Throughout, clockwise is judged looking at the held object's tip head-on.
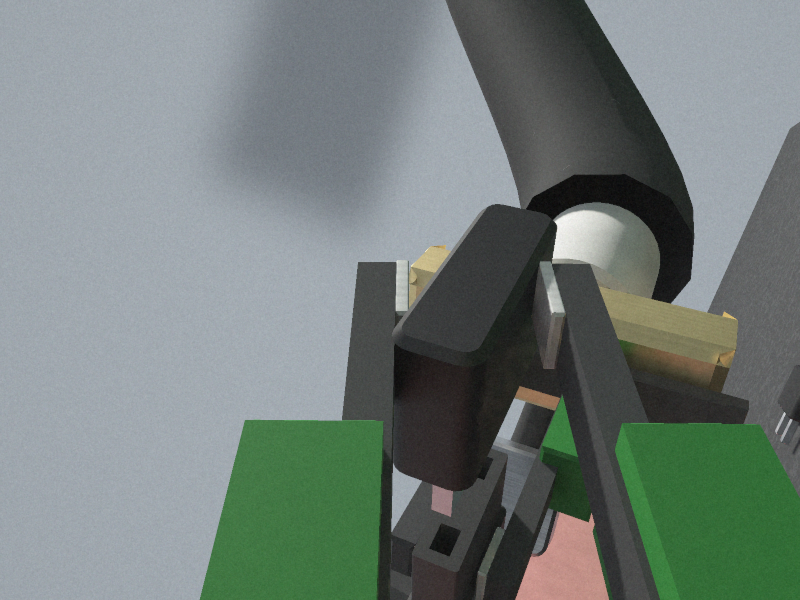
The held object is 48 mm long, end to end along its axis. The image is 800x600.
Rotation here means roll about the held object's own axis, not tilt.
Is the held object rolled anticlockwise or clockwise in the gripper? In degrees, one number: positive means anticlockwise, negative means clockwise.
24
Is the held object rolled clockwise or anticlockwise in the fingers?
anticlockwise
